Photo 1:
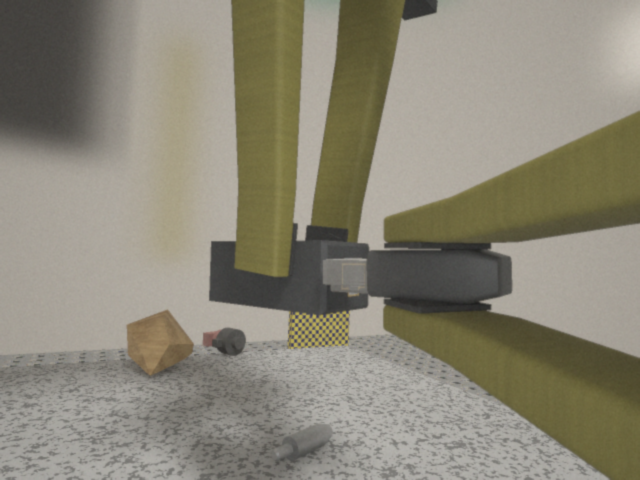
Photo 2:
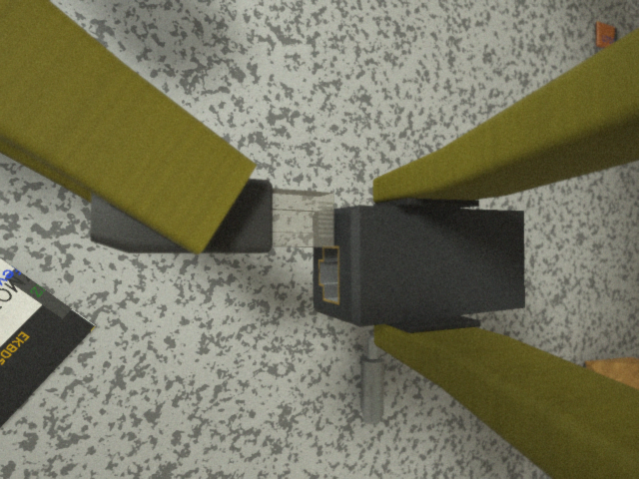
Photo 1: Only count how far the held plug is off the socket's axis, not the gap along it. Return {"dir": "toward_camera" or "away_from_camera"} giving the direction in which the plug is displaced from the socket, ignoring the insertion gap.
{"dir": "toward_camera"}
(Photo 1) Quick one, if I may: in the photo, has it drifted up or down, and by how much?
Up, 1.2 mm
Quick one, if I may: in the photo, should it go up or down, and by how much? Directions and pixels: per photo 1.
Down, 1.2 mm
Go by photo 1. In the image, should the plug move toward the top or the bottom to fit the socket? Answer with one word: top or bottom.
bottom
